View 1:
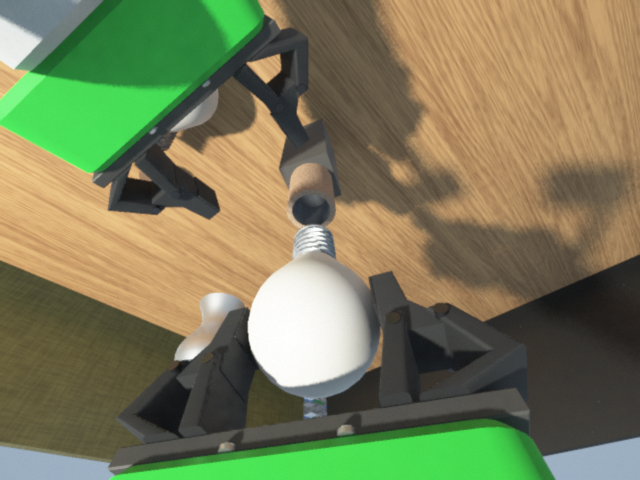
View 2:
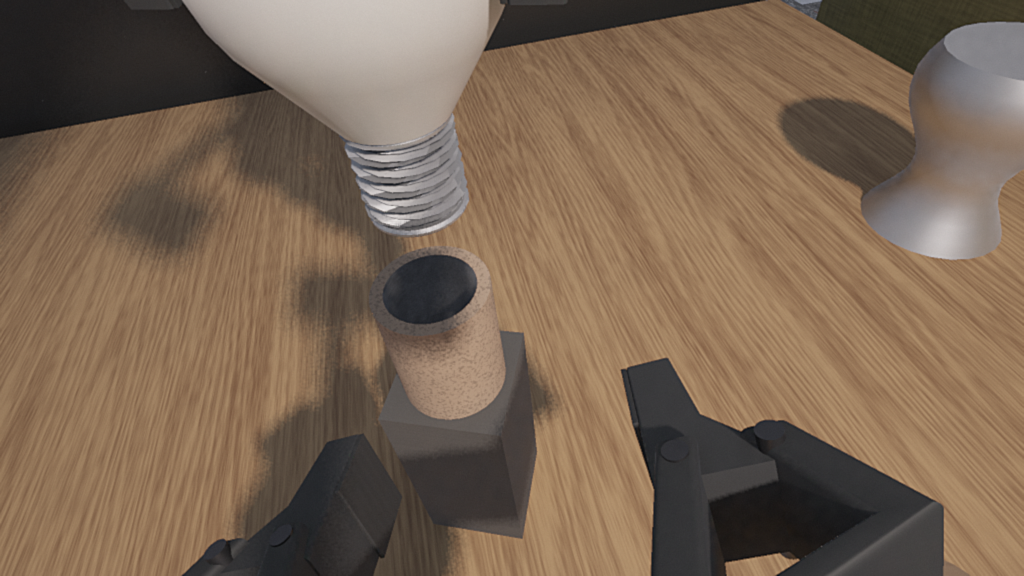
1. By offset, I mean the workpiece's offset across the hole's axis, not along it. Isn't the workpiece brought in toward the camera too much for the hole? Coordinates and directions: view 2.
No
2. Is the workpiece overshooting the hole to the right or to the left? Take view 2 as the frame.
right
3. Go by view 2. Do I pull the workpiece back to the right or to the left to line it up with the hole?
left
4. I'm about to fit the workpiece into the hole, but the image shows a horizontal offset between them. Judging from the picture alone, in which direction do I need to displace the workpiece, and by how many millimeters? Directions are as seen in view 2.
Left, 3.0 mm.
